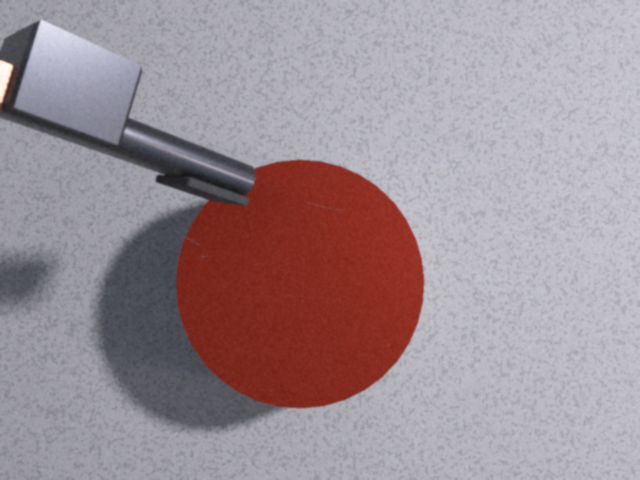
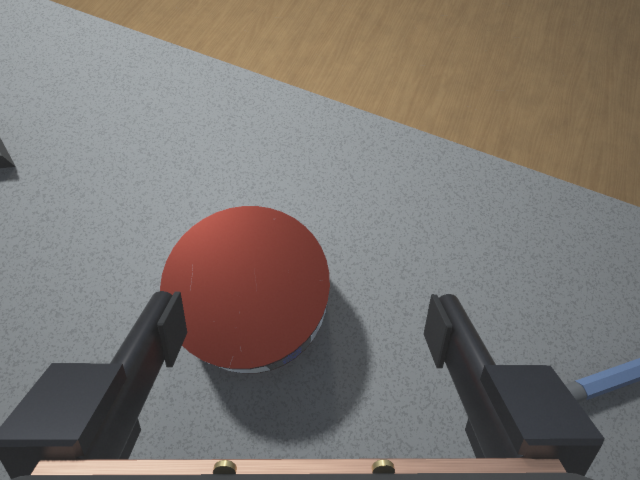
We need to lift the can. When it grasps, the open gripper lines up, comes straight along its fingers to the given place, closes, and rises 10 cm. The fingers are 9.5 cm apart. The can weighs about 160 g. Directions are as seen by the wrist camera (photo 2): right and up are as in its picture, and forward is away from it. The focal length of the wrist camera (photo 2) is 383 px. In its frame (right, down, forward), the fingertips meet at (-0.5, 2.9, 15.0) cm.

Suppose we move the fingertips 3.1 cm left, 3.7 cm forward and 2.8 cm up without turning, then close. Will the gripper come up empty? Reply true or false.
true

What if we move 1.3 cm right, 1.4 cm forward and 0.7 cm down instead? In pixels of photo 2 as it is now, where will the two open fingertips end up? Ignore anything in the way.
(228, 321) and (448, 323)
